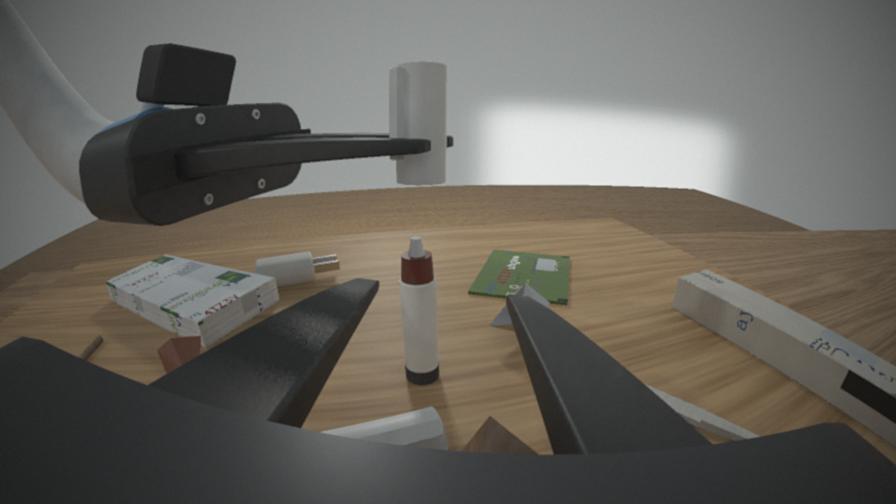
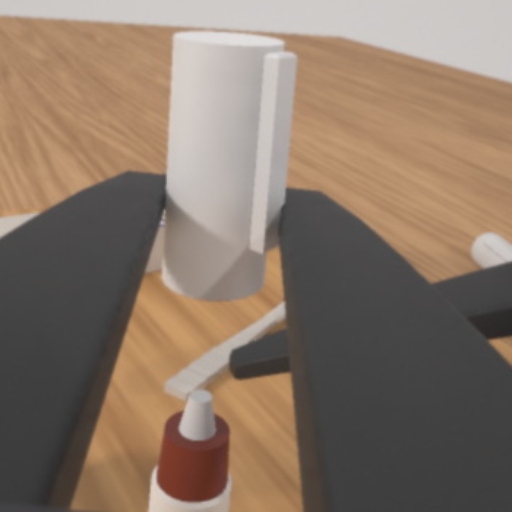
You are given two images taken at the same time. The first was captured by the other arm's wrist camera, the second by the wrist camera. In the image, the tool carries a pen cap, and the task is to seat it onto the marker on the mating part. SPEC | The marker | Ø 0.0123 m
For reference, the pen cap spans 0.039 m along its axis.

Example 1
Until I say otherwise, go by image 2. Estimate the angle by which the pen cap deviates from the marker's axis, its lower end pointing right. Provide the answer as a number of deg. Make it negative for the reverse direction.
2
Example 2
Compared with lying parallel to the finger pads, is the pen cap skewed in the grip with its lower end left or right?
right
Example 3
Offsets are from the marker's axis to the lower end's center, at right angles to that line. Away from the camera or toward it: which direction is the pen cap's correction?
Toward the camera.
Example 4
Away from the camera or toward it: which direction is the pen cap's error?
Away from the camera.
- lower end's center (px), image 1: (421, 182)
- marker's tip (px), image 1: (415, 237)
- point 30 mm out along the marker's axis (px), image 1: (413, 152)
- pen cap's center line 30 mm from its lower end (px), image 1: (421, 93)
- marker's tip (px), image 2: (200, 396)
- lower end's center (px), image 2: (213, 279)
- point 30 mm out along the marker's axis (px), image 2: (219, 226)
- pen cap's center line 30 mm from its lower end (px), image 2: (225, 99)
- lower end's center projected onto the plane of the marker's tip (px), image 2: (201, 387)
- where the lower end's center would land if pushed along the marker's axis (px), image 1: (422, 238)
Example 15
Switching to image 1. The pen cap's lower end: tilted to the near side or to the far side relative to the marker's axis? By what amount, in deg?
near side, 2 degrees
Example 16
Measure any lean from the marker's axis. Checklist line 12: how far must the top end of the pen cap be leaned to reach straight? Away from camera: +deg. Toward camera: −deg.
-2°
